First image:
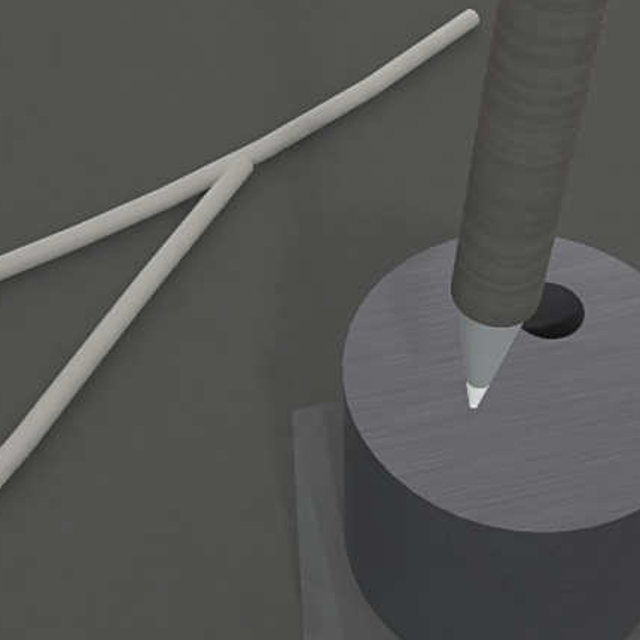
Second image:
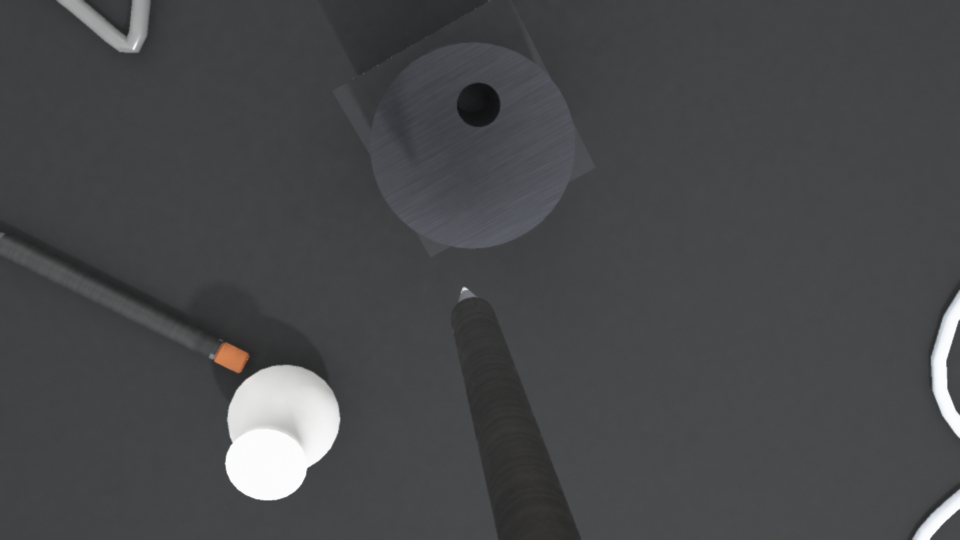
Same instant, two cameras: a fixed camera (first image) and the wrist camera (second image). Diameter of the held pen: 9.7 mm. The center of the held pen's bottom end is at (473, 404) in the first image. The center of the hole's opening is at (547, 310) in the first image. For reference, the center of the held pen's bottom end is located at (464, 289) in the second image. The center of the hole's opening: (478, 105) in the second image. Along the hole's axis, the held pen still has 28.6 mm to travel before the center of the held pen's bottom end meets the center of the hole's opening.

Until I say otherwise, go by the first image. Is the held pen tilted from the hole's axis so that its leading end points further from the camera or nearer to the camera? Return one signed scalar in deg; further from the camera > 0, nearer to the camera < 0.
0
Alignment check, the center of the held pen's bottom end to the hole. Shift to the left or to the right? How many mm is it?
right, 8.2 mm
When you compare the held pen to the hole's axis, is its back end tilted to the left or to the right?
right
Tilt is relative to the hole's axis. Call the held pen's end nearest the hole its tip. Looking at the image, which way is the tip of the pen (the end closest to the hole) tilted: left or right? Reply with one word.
left
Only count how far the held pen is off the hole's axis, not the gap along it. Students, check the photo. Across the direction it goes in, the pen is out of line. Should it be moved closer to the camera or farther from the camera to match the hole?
Farther
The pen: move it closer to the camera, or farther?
Farther
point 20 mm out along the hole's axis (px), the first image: (561, 220)
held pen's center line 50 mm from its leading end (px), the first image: (536, 82)
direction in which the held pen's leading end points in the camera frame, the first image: [-0.08, 0.74, 0.66]
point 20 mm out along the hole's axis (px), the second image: (483, 112)
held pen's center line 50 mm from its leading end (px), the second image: (489, 374)
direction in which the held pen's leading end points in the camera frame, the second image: [-0.11, -0.29, 0.95]
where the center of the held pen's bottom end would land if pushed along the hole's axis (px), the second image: (460, 256)
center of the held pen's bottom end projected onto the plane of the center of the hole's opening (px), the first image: (460, 535)
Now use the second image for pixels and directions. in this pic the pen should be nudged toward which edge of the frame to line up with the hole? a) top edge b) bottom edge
a
